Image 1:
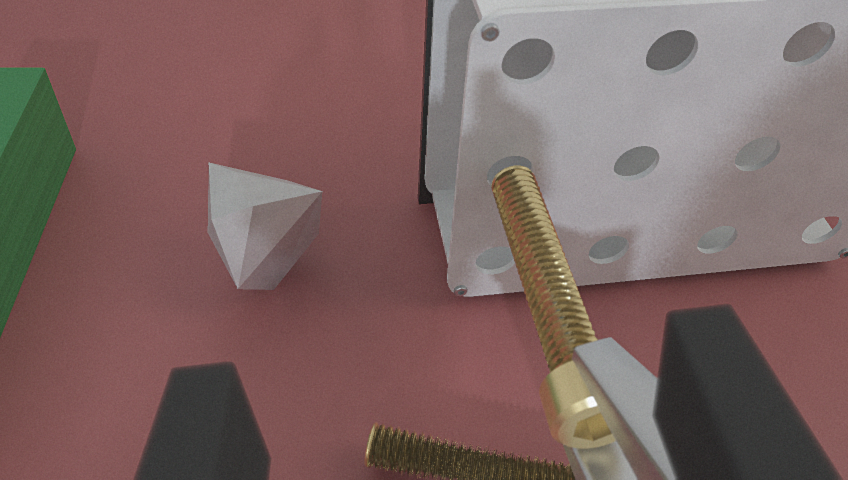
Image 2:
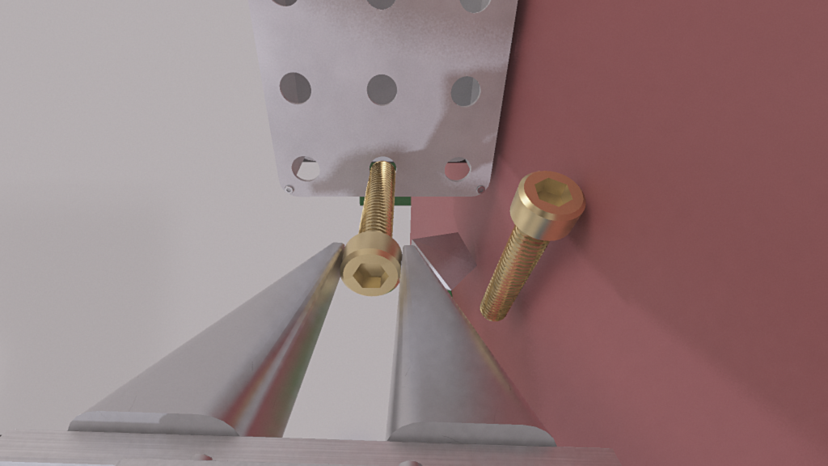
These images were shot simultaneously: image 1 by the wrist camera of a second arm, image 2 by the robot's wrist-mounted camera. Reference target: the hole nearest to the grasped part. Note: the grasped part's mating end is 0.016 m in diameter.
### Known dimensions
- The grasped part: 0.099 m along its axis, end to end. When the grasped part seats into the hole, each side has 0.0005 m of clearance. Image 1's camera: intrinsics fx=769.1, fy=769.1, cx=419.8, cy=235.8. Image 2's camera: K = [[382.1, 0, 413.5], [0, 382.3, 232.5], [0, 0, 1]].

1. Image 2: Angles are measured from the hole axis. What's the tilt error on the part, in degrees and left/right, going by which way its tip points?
3° right
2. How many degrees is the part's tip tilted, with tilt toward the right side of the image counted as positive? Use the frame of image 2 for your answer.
3°
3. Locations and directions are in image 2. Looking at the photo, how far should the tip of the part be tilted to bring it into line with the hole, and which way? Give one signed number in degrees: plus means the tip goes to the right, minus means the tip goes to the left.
-3°
